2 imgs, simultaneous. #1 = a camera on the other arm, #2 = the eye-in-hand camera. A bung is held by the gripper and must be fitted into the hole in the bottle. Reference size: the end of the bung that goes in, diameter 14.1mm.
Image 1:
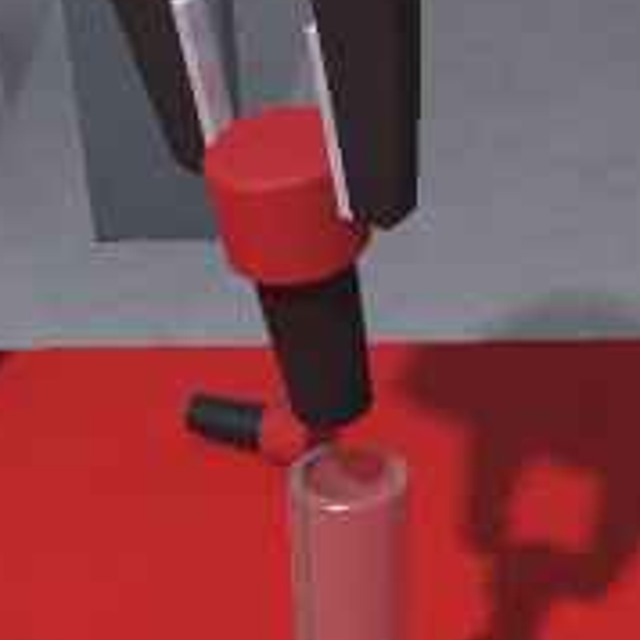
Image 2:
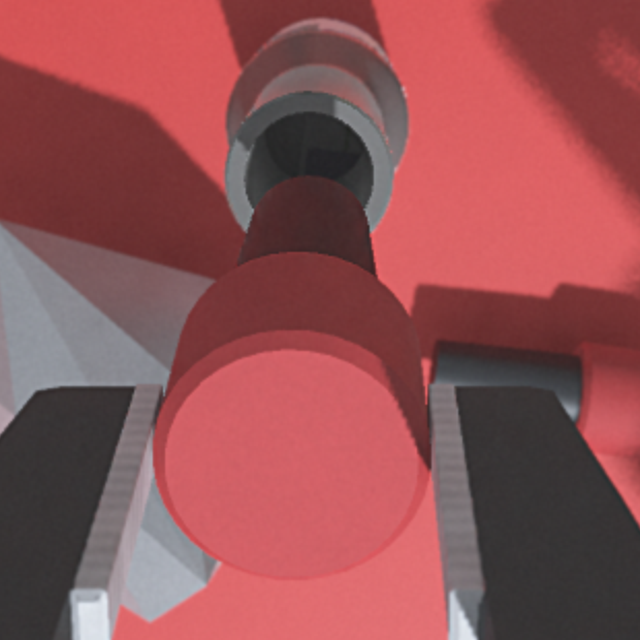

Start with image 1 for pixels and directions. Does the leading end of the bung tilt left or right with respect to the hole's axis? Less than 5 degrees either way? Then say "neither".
Right
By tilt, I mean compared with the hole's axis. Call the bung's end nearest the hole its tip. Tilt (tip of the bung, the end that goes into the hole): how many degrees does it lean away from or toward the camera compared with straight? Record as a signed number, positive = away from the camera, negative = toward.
9°
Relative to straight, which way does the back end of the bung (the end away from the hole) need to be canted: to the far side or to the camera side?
Far side
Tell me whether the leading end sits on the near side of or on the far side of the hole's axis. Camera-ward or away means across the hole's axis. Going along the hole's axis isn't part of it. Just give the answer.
Near side
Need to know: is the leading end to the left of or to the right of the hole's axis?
Left
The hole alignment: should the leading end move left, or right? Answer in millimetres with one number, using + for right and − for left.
2.0
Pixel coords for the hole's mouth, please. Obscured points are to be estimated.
[348, 473]
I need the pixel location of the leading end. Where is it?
[332, 403]
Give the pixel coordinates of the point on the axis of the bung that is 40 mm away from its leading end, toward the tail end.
[281, 157]
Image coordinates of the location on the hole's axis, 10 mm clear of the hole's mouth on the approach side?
[346, 417]
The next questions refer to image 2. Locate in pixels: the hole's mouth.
[309, 176]
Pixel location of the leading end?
[309, 232]
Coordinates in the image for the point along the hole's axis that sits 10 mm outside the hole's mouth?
[306, 190]
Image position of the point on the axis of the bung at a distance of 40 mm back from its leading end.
[292, 448]
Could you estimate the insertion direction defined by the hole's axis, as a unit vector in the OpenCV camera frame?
[-0.01, -0.03, 1.00]
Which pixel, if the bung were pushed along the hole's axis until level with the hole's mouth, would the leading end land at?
[312, 208]
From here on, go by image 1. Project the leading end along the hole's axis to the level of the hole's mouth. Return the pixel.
[335, 484]
